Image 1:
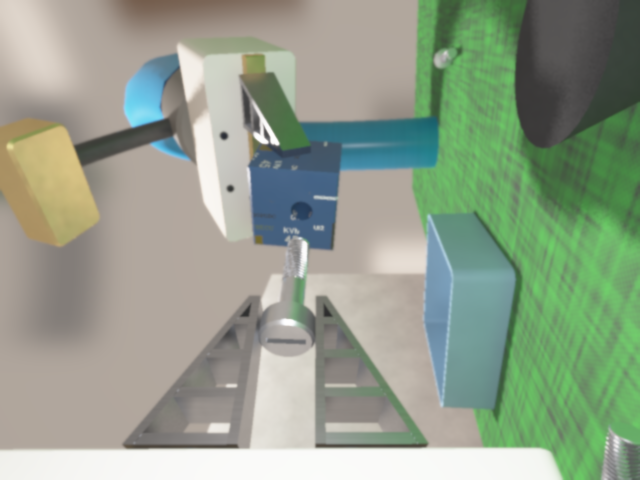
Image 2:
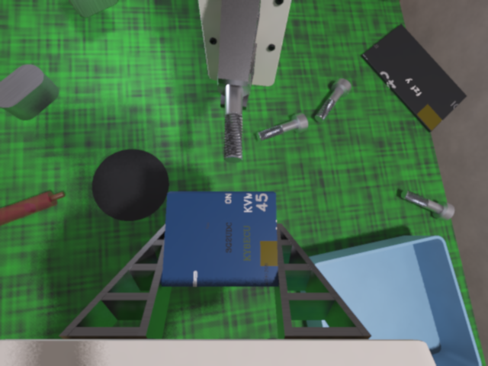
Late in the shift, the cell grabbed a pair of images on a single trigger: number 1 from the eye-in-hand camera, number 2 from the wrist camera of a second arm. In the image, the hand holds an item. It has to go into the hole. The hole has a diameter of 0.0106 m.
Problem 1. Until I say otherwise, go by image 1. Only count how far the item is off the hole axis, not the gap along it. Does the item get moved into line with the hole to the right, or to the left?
left
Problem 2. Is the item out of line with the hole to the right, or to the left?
right
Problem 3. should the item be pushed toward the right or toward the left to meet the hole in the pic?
toward the left
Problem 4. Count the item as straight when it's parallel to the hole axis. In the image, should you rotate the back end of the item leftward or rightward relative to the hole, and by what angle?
Leftward, 3°
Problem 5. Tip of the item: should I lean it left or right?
Right.
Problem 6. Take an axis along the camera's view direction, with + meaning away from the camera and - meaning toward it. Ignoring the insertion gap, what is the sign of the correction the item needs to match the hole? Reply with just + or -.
-
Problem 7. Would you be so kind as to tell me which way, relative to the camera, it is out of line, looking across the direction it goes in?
Away from the camera
